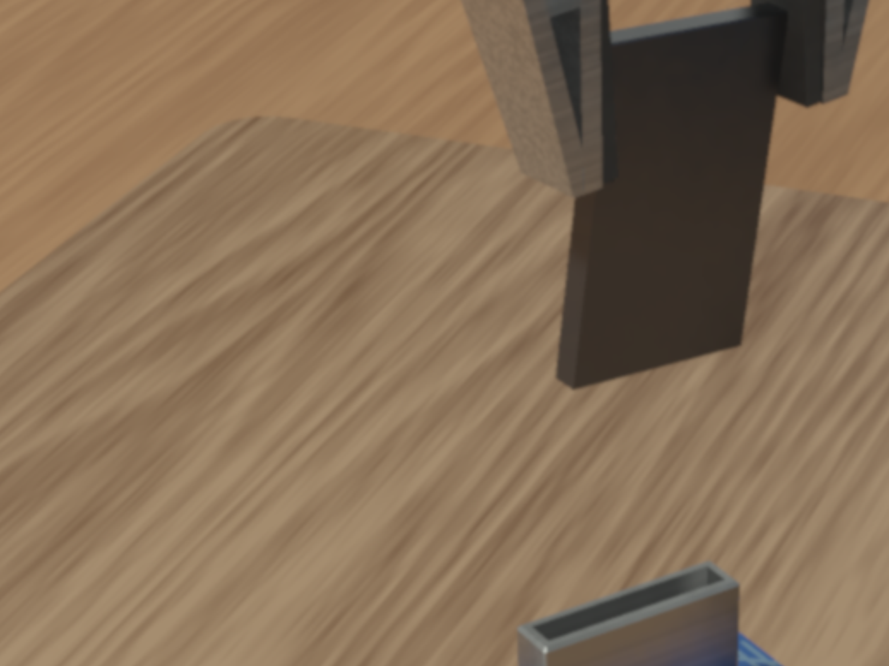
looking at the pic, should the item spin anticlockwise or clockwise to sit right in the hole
clockwise
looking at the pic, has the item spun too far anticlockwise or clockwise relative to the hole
anticlockwise
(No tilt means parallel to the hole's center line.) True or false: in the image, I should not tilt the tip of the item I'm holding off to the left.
True
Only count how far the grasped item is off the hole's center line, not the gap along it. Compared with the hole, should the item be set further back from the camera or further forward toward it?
Further forward
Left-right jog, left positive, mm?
2.0 mm
